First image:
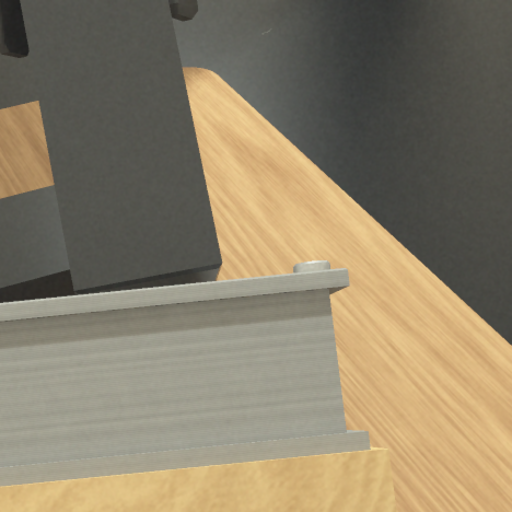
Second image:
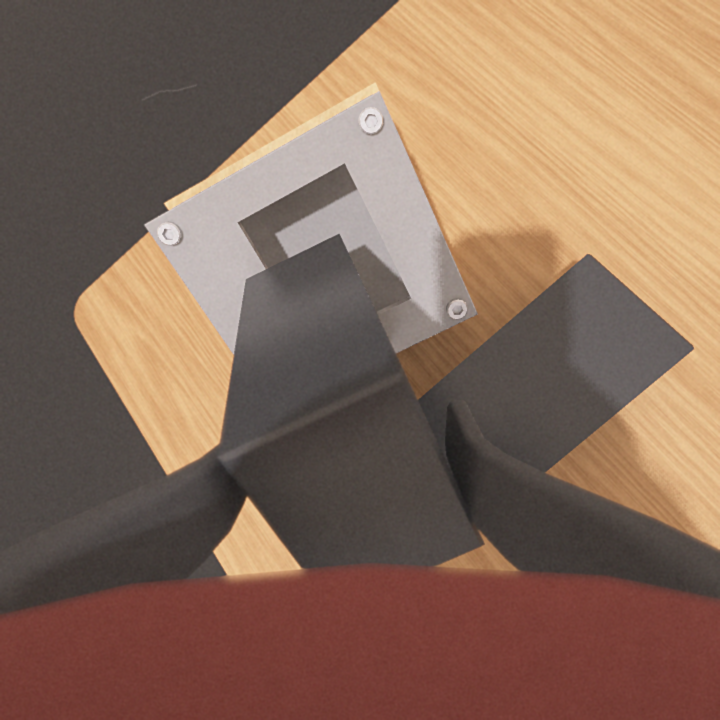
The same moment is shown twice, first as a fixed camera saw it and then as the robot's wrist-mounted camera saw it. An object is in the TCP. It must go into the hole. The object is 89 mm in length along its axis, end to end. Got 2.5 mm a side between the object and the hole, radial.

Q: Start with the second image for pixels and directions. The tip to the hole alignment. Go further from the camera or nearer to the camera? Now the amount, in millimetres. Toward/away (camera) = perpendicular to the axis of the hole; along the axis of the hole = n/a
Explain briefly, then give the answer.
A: The second image: tip at [322, 312], hole at [327, 261]
The first image: tip at [148, 295], hole at [111, 306]
Let g be the gap along the axis, d the offset away from the second image's camera, and s the offset to the right in the second image
s ≈ -0.8 mm
In the second image it looks 15.8 mm out along the axis: 0.25 g + 0.97 d + 0.01 s = 15.8
In the first image it looks 1.5 mm out along the axis: 1.0 g - 0.07 d - 0.04 s = 1.5
Solving: g = 2.6 mm, d = 15.6 mm
So: 15.6 mm nearer

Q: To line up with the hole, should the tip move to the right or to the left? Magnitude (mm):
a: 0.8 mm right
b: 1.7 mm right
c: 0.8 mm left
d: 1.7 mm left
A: a

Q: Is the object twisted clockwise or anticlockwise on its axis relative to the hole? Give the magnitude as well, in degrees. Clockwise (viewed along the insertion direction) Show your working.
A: Across its tip, its midline runs from [280, 332] to [364, 292]
Matched to the hole, that would run from [281, 334] to [363, 290]
So it's rolled about 3° clockwise
So: 3° clockwise

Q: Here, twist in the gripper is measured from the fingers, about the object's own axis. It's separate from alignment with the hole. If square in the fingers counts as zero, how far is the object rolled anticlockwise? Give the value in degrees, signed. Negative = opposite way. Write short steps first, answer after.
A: Across its tip, its midline runs from [280, 332] to [364, 292]
Square in the fingers, that would run from [275, 314] to [368, 310]
So it's rolled about 24° anticlockwise
So: 24

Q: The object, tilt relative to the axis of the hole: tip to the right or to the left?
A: Left

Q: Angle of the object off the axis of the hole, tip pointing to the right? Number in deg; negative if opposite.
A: -6

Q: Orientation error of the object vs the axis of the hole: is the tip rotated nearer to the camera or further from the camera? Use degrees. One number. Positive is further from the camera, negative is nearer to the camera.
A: -1

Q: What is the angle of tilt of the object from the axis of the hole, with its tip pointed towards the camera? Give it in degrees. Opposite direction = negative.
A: 1
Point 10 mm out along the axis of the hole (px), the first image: [106, 259]
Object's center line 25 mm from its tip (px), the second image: [329, 345]
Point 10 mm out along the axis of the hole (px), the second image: [327, 270]
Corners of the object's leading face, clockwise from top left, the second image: [249, 279], [337, 236], [387, 342], [308, 379]
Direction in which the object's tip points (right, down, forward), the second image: [-0.14, -0.44, 0.88]
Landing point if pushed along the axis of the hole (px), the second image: [322, 309]
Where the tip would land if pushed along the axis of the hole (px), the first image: [149, 307]

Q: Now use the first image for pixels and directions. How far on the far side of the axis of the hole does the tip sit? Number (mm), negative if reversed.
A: 13.4

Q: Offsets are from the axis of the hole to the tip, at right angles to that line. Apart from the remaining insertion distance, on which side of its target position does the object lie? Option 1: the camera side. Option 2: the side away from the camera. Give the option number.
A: 2
